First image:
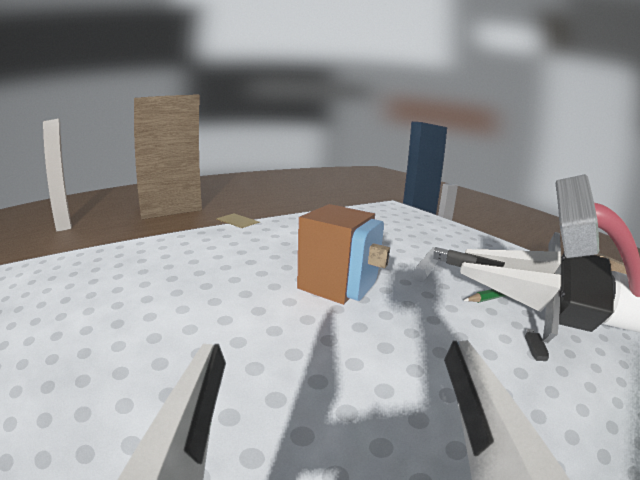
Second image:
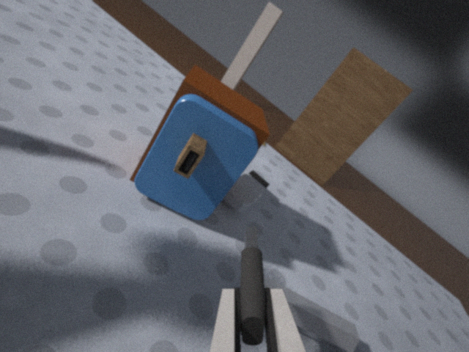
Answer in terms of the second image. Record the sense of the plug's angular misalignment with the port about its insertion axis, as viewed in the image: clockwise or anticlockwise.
anticlockwise

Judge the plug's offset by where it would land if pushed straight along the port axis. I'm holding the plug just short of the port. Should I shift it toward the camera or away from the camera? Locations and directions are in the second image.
I should shift it toward the camera.

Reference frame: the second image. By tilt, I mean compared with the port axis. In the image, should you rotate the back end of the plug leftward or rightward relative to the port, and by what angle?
Rightward, 2°

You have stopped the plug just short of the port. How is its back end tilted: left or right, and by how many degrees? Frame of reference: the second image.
Left, 2°

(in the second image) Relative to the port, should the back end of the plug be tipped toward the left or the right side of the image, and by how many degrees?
Toward the right side, 2 degrees

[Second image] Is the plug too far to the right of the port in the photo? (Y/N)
Y

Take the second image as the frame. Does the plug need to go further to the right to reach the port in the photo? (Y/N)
N

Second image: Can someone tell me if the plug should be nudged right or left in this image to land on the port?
It should be nudged left.
